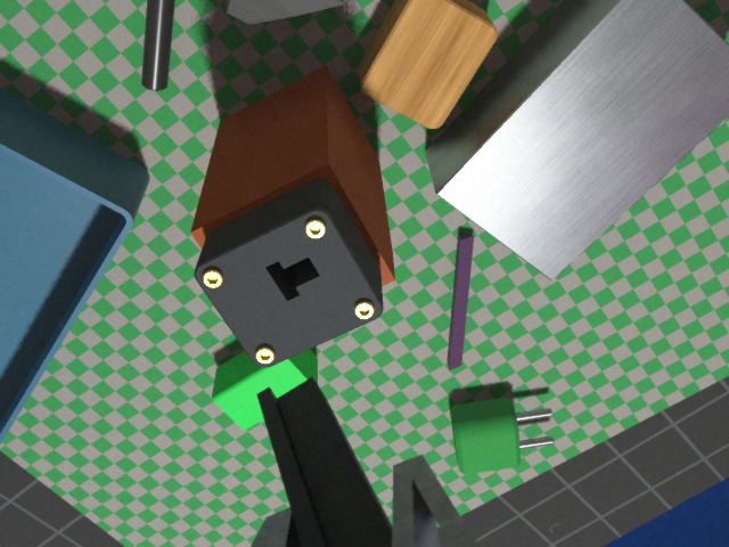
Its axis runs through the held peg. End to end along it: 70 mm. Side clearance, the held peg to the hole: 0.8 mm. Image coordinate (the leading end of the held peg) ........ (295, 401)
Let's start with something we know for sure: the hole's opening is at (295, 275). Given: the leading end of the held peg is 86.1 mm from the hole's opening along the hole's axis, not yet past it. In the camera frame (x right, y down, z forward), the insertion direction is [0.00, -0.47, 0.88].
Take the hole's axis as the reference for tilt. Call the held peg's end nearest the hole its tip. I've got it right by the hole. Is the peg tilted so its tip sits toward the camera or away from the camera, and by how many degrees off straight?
Tip away from the camera, 17°

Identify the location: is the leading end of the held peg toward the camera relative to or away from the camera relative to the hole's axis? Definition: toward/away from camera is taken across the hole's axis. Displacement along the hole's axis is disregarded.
Toward

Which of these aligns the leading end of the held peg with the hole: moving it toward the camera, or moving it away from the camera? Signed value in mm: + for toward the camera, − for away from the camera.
-16.9

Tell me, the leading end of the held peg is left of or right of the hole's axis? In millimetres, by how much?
3.4 mm right

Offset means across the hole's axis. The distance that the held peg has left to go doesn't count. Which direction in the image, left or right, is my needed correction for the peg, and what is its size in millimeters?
Left, 3.4 mm

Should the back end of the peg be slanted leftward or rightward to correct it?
It should be slanted leftward.

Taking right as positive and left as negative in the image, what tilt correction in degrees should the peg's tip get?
10°
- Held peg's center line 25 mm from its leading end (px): (315, 451)
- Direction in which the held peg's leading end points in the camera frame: [-0.21, -0.21, 0.96]
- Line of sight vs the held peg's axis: 22°
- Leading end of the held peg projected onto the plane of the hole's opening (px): (312, 226)
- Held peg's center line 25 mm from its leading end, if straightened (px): (287, 485)
